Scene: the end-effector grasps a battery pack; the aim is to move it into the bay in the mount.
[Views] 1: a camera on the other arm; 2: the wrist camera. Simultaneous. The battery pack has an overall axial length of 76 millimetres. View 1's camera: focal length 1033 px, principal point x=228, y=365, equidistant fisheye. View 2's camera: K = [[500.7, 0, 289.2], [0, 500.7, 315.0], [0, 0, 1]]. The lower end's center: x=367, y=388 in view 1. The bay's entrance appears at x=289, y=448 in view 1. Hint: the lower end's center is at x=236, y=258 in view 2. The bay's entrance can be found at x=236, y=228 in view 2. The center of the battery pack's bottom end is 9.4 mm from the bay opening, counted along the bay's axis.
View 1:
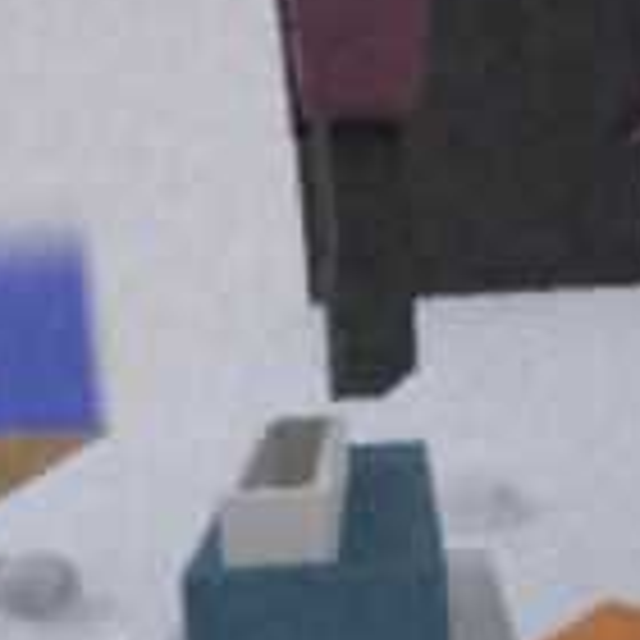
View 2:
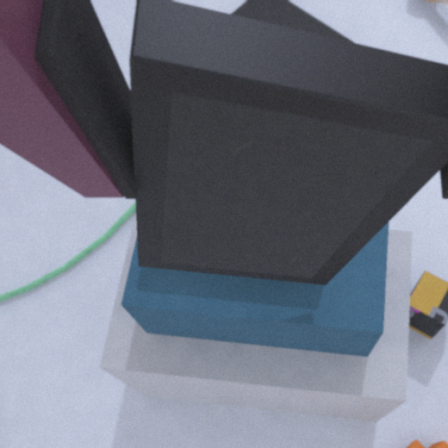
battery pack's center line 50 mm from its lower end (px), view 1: x=350, y=122
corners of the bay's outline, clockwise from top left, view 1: x=271, y=419, x=331, y=416, x=314, y=487, x=234, y=491
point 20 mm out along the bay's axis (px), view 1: x=280, y=337
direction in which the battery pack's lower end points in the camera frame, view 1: [0.04, 0.99, -0.12]
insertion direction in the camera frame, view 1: [0.09, 0.99, 0.14]
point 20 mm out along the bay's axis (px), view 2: x=230, y=193
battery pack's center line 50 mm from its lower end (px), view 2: x=279, y=160
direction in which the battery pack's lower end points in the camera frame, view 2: [-0.26, 0.28, 0.92]
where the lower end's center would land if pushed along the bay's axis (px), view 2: x=239, y=271
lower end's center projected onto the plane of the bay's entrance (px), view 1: x=371, y=439

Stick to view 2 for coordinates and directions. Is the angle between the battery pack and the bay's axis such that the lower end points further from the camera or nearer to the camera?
further

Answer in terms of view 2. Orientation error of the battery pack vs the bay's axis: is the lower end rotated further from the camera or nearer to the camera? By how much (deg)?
further, 5.3 degrees

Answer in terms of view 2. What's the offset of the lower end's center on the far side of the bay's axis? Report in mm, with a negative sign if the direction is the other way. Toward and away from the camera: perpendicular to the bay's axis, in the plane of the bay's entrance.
-14.7

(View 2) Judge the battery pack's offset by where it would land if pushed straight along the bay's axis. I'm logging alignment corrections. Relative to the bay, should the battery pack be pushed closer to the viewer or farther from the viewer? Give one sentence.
It should be pushed farther from the viewer.

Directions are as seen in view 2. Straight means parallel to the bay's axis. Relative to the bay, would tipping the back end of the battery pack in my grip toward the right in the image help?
No

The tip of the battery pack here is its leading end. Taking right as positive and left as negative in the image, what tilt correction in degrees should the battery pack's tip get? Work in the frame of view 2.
14.1°

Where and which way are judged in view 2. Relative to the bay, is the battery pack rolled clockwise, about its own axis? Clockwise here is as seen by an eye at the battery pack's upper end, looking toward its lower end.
no
